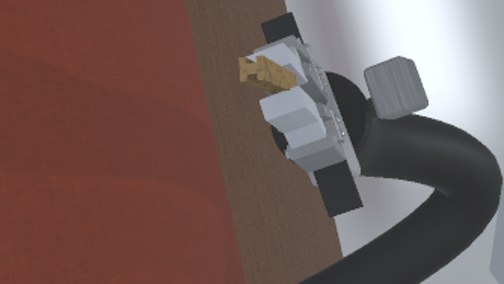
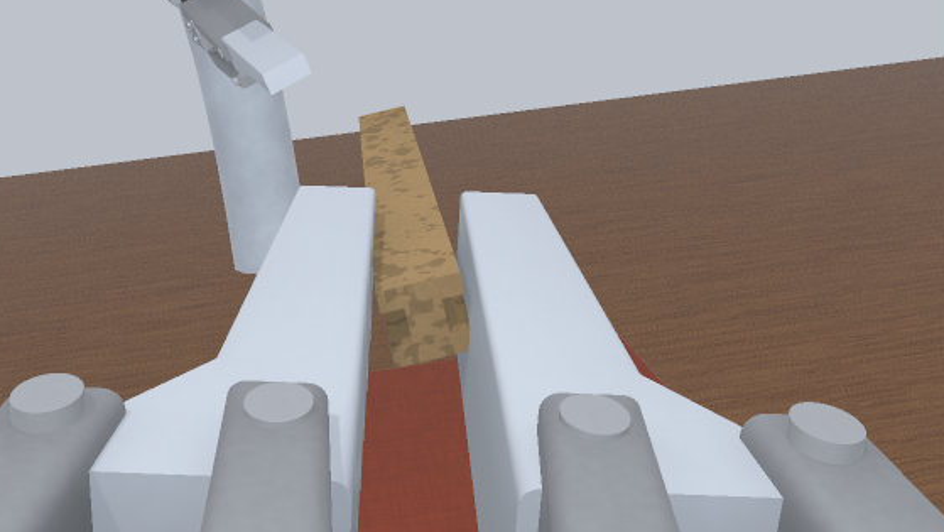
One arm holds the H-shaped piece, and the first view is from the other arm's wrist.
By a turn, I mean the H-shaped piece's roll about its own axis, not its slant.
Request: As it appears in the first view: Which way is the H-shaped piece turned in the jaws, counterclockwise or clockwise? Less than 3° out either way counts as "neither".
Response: clockwise
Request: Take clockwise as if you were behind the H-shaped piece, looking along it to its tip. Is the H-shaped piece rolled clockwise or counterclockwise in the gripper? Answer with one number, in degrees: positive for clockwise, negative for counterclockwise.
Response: -15
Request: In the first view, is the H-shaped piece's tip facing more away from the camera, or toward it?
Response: toward
